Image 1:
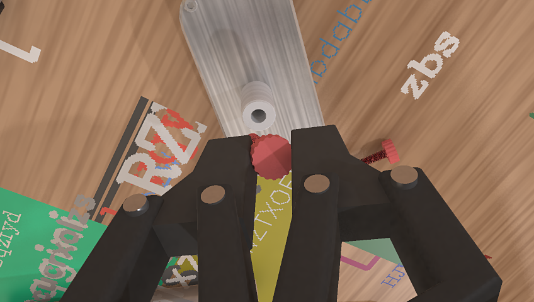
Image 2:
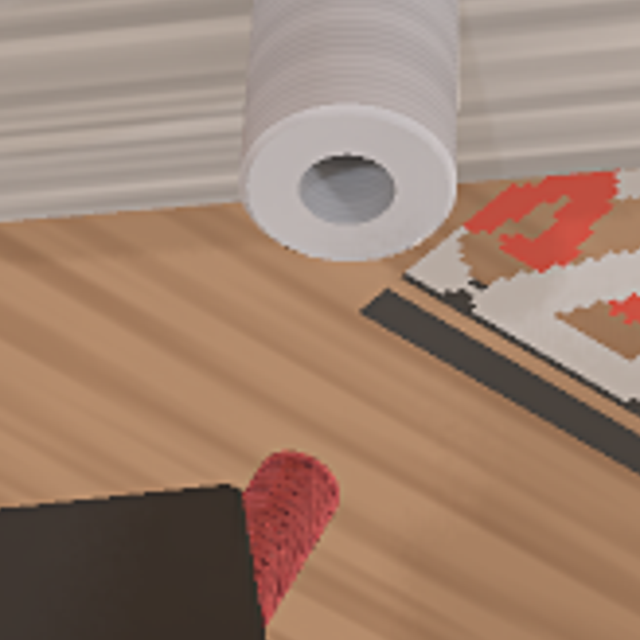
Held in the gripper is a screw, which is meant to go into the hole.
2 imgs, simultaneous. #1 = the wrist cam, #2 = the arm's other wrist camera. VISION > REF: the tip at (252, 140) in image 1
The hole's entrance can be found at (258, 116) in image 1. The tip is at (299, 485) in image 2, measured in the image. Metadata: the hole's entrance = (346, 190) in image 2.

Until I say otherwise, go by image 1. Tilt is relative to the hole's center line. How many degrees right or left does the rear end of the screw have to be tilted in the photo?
10° left.

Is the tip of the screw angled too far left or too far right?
Too far left

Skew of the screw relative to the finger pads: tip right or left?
left

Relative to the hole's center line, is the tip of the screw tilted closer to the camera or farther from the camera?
farther

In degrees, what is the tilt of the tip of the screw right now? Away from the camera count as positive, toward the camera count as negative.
+19°

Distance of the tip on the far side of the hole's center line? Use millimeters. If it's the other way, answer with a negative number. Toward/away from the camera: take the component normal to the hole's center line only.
-1

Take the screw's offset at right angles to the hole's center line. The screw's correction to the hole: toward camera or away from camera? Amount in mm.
Away from camera, 1 mm.
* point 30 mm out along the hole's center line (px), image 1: (264, 169)
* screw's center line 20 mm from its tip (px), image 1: (269, 154)
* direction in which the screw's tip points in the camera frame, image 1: [-0.22, -0.17, 0.96]
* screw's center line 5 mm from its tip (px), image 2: (261, 547)
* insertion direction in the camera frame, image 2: [0.19, -0.71, 0.68]
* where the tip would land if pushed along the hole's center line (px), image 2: (313, 223)
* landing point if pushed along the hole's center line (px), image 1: (250, 112)

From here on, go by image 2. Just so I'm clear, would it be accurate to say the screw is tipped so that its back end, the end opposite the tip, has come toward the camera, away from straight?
Yes

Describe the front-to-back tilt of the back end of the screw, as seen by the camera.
Leaning toward the camera
